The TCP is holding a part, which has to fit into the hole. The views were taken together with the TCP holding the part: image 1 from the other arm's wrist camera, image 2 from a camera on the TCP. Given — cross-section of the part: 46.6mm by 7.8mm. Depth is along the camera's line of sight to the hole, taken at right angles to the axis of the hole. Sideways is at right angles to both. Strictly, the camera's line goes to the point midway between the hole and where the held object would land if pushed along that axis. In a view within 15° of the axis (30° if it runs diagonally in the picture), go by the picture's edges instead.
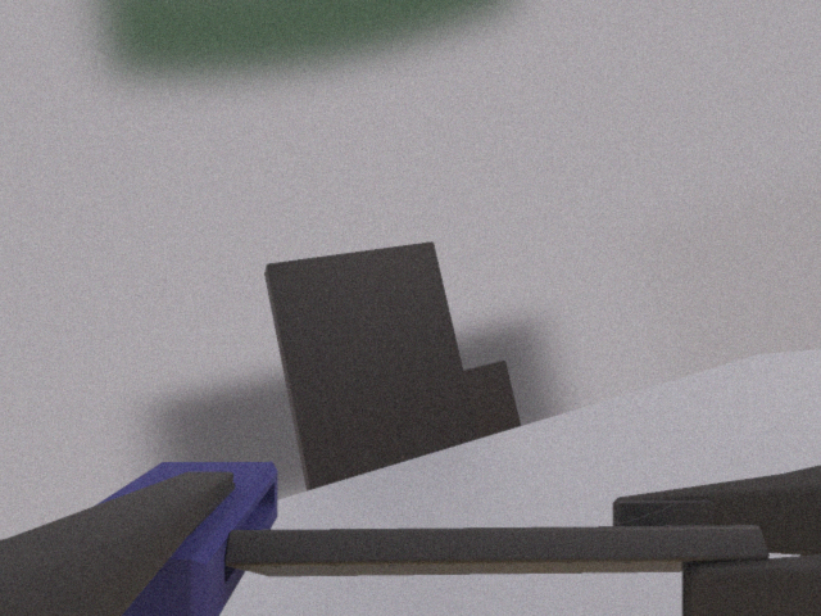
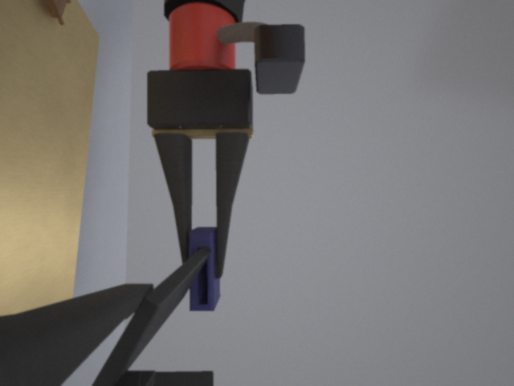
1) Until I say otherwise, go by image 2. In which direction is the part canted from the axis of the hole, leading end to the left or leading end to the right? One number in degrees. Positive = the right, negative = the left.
0
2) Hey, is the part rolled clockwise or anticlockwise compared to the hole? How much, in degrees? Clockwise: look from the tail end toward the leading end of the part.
Clockwise, 31°
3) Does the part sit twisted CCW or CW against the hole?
It sits twisted 31° CW.
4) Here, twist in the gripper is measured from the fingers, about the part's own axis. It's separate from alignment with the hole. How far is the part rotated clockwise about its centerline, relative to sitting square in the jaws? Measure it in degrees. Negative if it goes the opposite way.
31
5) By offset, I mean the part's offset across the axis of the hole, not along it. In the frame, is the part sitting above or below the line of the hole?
Above
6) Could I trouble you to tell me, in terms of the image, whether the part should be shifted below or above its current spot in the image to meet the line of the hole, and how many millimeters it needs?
Below, 3.6 mm
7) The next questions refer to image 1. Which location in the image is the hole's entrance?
(253, 524)
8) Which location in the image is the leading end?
(250, 556)
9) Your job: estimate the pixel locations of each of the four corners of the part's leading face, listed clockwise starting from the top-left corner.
(228, 533), (270, 552), (267, 574), (223, 562)
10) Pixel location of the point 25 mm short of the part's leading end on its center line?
(340, 555)
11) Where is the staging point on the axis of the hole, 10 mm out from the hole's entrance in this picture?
(288, 524)
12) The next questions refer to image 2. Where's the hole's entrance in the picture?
(202, 276)
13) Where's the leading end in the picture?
(194, 271)
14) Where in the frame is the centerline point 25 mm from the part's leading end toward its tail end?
(186, 279)
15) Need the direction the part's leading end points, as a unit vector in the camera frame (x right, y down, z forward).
[0.02, 0.01, 1.00]
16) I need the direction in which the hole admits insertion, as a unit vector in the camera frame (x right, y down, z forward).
[0.02, 0.01, 1.00]
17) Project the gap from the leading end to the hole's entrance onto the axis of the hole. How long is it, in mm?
0.2 mm
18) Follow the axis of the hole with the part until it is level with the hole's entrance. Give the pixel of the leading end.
(194, 271)
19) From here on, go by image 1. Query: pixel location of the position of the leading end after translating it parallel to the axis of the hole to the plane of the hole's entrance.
(249, 556)
